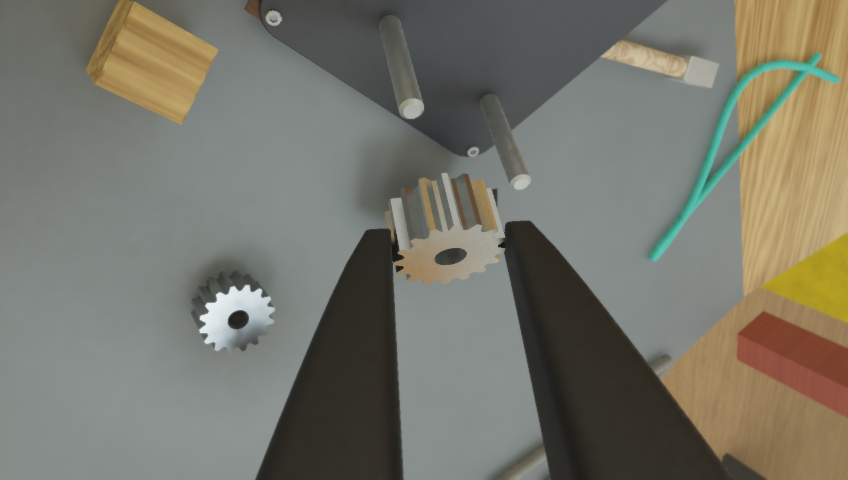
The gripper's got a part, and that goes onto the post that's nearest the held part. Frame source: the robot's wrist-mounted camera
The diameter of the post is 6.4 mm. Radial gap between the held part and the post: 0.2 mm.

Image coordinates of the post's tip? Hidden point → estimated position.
x=412, y=111
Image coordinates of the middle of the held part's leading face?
x=439, y=207
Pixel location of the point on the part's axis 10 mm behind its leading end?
x=448, y=247
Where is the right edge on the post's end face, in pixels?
x=420, y=109
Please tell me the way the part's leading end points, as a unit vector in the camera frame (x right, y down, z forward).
[-0.18, -0.84, 0.51]
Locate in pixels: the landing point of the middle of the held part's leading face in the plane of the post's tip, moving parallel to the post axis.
x=413, y=109
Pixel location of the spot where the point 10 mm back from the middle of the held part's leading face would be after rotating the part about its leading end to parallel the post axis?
x=448, y=243
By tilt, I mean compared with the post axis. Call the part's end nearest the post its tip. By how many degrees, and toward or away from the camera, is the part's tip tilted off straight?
7 degrees, toward the camera.
